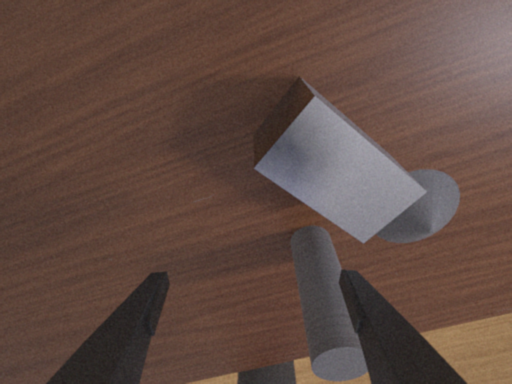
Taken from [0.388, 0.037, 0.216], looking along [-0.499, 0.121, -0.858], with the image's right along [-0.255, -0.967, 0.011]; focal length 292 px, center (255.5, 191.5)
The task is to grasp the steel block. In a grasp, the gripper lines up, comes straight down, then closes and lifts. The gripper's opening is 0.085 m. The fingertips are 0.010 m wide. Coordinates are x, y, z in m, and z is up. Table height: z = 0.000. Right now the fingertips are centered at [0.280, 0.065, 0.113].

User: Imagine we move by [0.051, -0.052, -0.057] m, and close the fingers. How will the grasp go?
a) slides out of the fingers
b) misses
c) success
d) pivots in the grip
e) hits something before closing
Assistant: a
